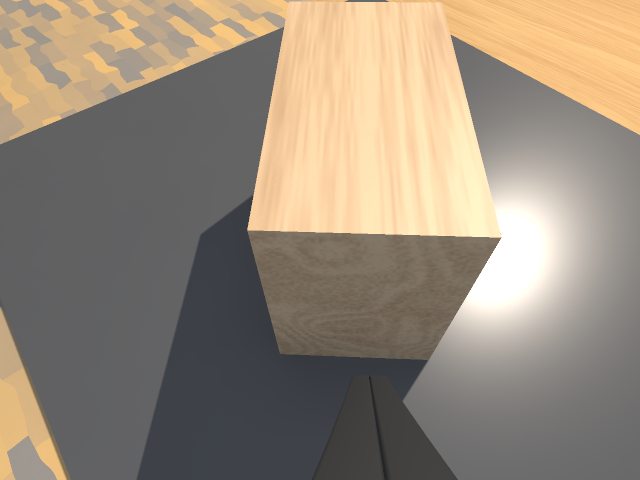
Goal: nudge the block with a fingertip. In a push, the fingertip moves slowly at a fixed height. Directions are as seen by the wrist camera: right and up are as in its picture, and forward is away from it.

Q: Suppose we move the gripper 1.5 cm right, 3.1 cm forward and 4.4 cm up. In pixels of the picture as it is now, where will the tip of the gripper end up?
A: (404, 221)

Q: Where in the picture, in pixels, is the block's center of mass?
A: (359, 182)

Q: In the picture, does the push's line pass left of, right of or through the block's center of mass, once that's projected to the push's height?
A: Right of it

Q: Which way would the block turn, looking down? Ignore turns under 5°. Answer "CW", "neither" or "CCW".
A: CCW

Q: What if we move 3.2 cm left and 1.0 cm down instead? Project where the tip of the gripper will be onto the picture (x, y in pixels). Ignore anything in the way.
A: (242, 429)

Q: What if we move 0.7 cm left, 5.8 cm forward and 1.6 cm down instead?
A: (332, 377)

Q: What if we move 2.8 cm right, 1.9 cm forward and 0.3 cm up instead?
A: (455, 356)

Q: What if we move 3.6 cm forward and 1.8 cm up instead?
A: (355, 300)

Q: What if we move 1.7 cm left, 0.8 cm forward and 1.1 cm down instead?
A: (301, 421)

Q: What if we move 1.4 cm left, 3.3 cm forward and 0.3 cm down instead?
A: (314, 364)

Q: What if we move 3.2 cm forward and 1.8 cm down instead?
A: (356, 410)
